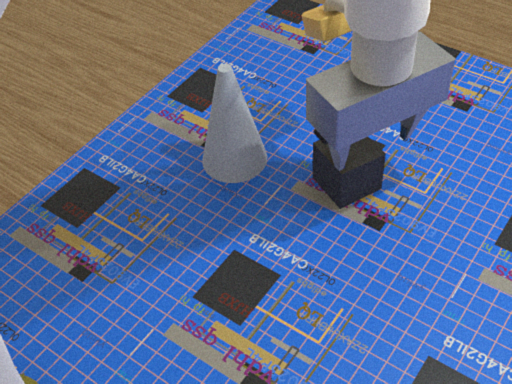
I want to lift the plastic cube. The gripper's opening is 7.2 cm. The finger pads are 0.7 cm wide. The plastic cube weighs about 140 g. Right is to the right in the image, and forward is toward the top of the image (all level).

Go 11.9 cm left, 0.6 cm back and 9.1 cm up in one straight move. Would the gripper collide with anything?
No.
